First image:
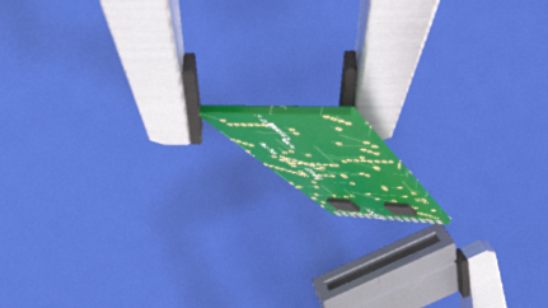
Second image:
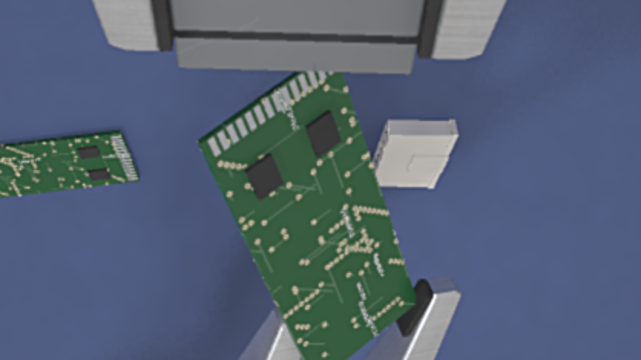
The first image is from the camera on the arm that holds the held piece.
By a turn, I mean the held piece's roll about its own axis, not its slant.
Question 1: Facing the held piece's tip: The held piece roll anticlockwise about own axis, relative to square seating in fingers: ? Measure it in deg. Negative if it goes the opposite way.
12
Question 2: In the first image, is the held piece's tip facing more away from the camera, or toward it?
Away
